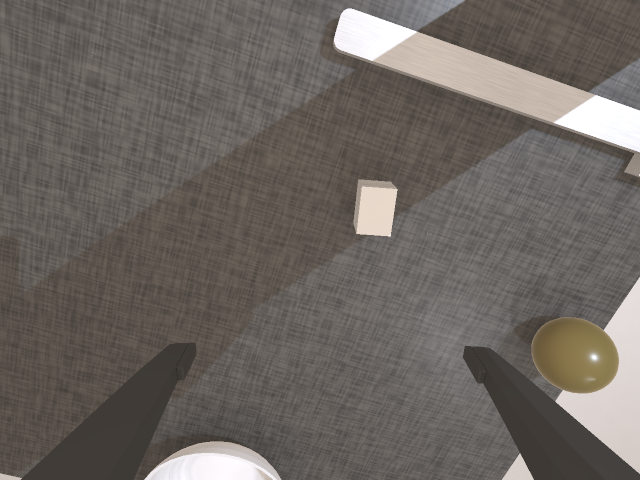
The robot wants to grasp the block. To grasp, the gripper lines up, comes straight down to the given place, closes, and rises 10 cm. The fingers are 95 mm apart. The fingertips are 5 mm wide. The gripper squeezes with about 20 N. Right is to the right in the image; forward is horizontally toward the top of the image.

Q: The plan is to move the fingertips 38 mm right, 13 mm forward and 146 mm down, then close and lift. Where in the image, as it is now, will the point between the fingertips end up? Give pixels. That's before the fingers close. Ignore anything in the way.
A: (377, 208)

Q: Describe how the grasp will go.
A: It's held firmly, and lifts cleanly.

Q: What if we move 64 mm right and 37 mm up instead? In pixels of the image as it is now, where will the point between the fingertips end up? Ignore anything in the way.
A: (575, 431)

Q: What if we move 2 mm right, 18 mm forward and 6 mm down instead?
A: (336, 298)

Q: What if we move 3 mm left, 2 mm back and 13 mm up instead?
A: (321, 379)

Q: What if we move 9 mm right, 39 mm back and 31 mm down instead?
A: (346, 380)

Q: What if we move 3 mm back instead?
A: (330, 357)

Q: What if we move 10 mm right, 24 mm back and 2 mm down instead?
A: (354, 399)

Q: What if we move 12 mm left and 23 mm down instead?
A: (300, 316)
